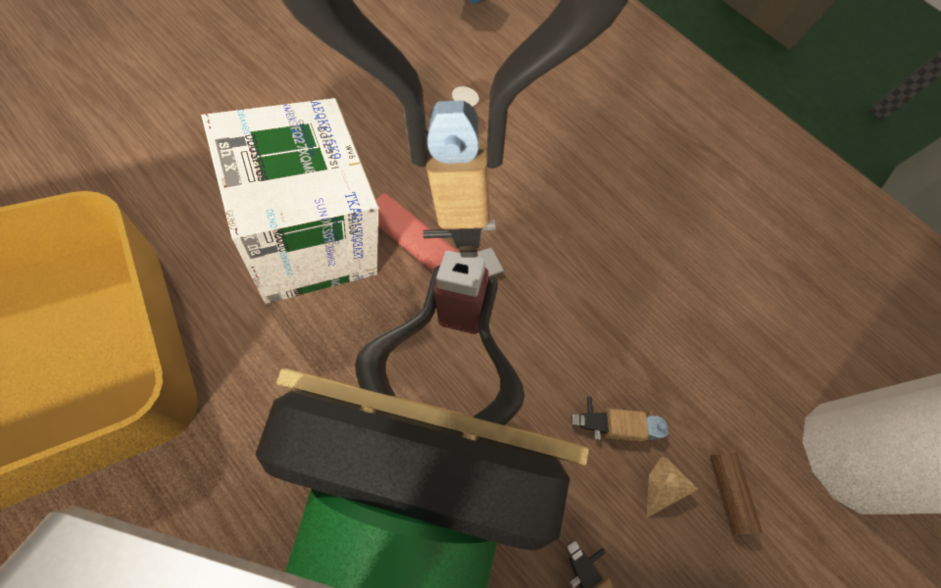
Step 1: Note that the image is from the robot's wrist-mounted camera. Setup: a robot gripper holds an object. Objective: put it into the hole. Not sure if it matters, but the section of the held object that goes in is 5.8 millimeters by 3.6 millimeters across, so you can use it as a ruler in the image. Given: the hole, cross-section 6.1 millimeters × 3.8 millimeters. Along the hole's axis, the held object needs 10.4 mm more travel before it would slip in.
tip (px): [469, 254]
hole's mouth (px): [461, 268]
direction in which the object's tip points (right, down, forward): [0.07, 0.53, 0.85]
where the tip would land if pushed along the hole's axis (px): [469, 270]
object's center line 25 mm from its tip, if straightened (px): [469, 205]
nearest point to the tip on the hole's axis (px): [460, 251]

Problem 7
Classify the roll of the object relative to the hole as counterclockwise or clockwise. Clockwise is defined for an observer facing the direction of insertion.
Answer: counterclockwise

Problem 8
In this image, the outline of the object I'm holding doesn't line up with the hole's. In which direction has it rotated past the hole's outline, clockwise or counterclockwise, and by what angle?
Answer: Counterclockwise, 13°.

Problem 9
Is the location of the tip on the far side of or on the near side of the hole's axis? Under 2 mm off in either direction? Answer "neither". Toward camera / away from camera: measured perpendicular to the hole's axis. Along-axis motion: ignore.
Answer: neither

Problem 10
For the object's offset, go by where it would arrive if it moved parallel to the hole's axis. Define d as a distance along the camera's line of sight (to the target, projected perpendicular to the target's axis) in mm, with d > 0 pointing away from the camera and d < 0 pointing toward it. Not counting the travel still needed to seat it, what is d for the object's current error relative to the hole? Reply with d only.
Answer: -1

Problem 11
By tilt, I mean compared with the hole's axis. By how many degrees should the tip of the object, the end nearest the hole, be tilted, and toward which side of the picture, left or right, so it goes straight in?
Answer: 4° to the left

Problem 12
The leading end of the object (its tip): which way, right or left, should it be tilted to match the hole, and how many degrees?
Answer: Left, 4°

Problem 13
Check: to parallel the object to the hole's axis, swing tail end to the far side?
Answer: no

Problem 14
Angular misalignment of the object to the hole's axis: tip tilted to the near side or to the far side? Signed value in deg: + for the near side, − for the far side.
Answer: 3
